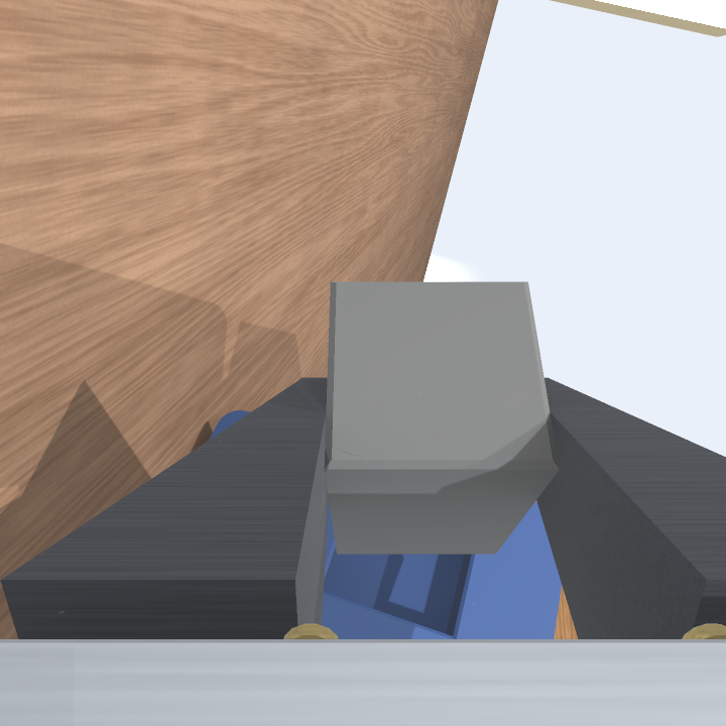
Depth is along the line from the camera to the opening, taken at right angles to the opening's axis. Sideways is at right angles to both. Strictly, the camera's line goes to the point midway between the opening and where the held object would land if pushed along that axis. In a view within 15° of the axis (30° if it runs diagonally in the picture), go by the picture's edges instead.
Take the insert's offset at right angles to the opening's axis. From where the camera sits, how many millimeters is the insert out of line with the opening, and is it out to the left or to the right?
4.1 mm, to the left

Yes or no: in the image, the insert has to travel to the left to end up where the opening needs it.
No

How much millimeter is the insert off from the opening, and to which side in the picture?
4.1 mm to the left

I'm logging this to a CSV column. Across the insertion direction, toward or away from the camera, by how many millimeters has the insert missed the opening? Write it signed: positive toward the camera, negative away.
-3.8

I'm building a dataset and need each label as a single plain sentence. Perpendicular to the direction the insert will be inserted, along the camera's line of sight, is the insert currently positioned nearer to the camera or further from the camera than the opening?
It is positioned further from the camera.

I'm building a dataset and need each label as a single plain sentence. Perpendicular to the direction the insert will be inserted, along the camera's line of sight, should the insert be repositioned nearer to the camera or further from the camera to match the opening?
It should be repositioned nearer to the camera.

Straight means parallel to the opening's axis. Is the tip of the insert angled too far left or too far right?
Too far right

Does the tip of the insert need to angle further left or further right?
Further left

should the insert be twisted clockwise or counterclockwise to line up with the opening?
clockwise

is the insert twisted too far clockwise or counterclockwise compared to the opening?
counterclockwise

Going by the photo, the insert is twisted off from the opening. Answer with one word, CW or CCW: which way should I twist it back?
CW

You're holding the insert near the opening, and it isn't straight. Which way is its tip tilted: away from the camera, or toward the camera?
away

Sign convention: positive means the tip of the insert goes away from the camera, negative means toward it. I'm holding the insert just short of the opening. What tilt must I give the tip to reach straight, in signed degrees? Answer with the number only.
-2
